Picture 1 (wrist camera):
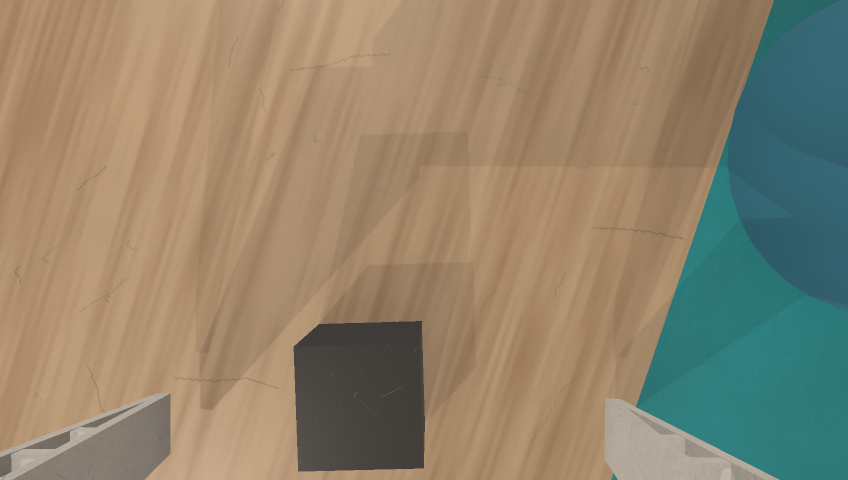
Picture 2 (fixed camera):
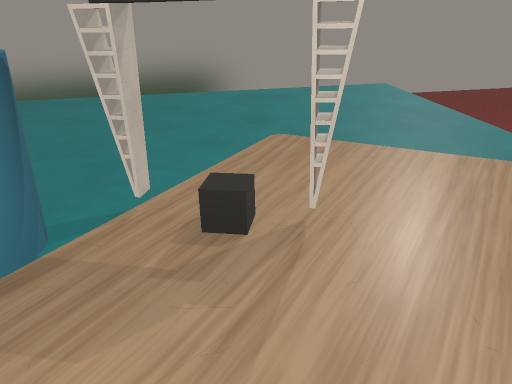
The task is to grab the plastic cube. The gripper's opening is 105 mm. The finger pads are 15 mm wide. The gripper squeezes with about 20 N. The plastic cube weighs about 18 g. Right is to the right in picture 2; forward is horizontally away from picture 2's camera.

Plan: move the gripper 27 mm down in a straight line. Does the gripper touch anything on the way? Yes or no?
Yes
